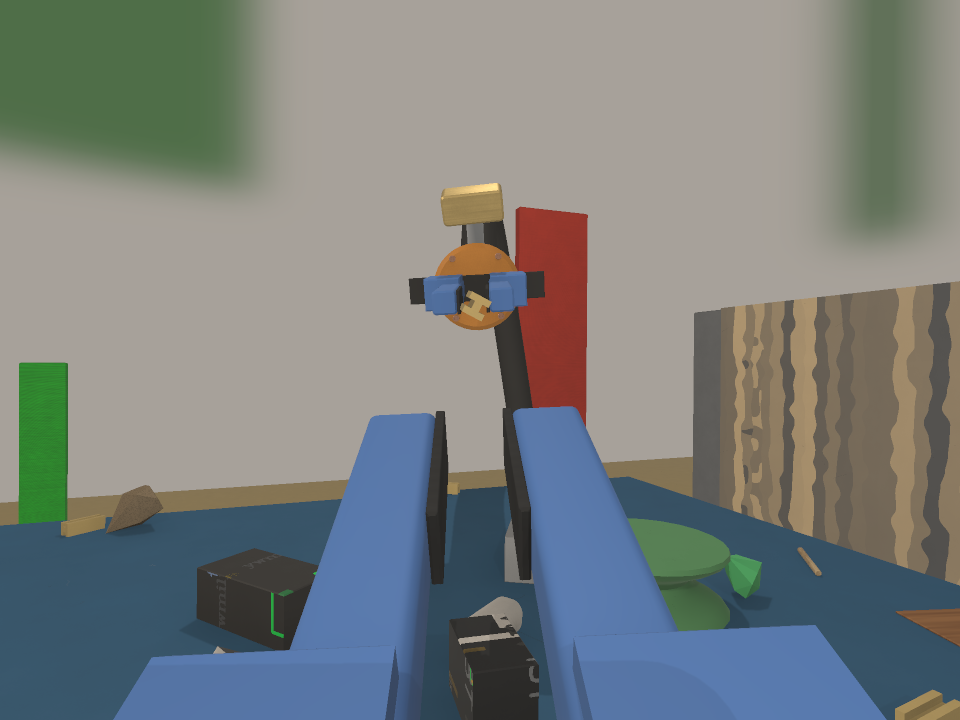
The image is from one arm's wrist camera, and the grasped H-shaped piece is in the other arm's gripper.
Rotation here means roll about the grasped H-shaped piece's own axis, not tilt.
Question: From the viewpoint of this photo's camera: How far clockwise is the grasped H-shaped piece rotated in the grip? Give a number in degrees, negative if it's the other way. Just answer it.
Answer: 31
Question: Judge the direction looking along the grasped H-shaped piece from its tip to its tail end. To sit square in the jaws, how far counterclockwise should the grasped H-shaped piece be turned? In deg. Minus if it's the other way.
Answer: 31
